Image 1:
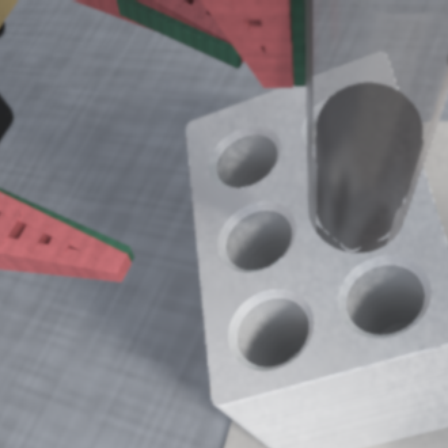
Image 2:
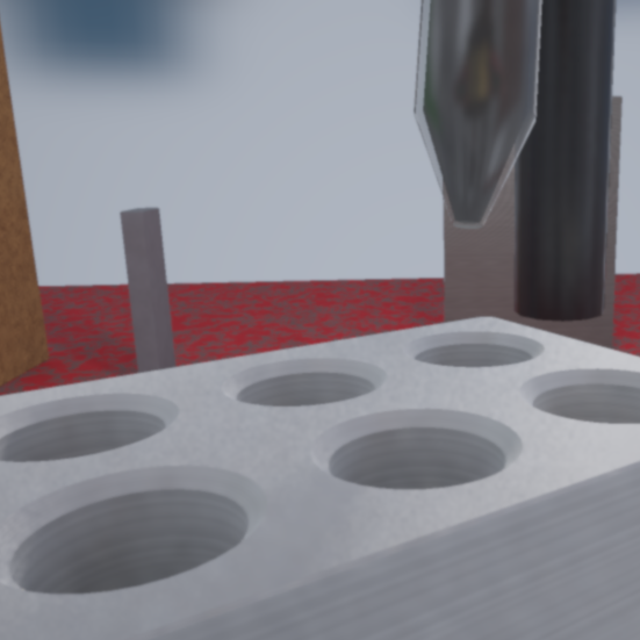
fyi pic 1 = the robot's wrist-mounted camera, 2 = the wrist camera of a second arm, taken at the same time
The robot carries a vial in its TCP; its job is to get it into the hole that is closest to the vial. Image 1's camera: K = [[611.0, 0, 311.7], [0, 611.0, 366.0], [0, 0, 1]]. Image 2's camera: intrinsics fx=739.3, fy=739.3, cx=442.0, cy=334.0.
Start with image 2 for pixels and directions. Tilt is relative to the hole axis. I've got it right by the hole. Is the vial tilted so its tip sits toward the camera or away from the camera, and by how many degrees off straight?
Tip toward the camera, 20°
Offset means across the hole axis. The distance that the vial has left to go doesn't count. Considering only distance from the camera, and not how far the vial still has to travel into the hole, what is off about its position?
It is too close to the camera
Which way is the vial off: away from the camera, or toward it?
toward
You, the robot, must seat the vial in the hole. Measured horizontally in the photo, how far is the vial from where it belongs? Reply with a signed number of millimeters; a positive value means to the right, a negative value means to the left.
-0.9 mm
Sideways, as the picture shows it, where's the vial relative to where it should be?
Too far left
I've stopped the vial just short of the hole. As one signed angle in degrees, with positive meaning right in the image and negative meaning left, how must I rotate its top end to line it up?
-4°
